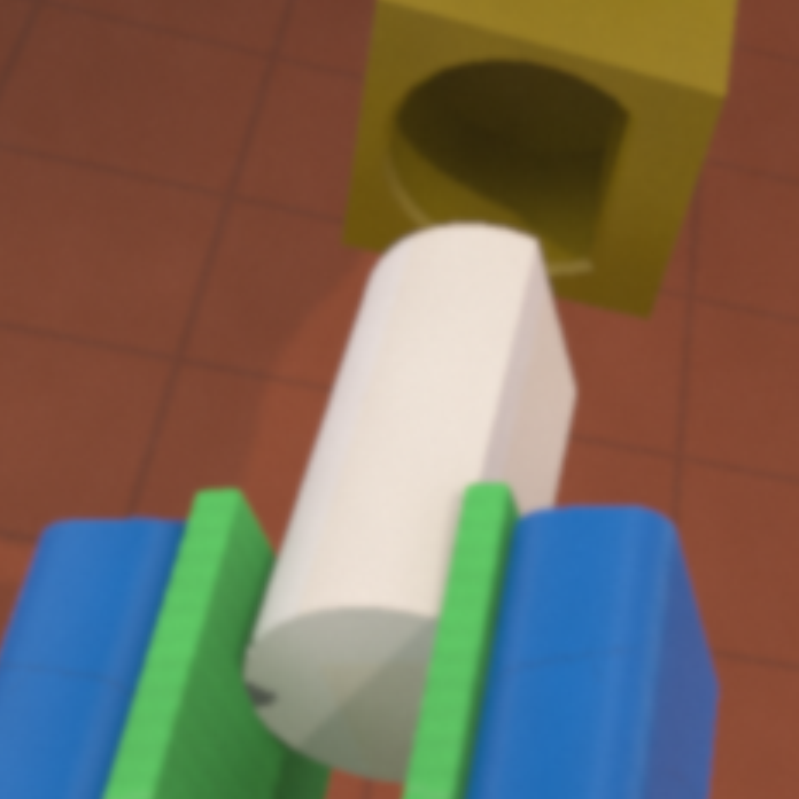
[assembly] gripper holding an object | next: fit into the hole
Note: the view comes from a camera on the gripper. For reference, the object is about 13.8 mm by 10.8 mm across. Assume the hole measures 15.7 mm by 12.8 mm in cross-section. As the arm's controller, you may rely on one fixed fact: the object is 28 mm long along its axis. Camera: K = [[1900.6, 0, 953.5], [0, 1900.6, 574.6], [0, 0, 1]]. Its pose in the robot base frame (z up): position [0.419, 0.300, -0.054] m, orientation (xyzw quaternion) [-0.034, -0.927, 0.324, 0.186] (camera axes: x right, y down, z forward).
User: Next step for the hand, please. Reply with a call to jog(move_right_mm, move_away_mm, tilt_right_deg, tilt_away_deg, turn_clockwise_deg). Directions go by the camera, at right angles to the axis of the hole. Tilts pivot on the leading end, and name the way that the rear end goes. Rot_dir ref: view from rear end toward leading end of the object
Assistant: jog(0.3, -3.9, 2, 5, 23)

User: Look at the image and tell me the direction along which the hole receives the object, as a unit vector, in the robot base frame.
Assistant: [-0.17, -0.98, 0.07]

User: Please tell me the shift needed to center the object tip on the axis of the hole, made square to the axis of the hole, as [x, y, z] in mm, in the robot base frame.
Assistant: [-0.3, 0.3, 3.9]
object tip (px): (489, 321)
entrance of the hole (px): (525, 173)
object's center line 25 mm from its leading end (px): (403, 655)
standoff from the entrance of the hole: 8.5 mm
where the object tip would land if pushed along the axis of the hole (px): (510, 218)
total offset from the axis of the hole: 3.9 mm
